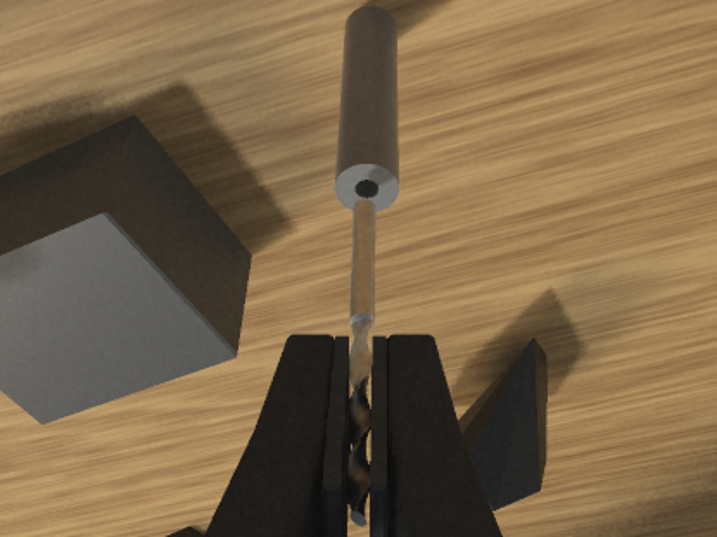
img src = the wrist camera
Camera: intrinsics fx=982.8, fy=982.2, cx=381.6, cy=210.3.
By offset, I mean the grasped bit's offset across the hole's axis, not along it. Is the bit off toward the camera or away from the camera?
toward the camera
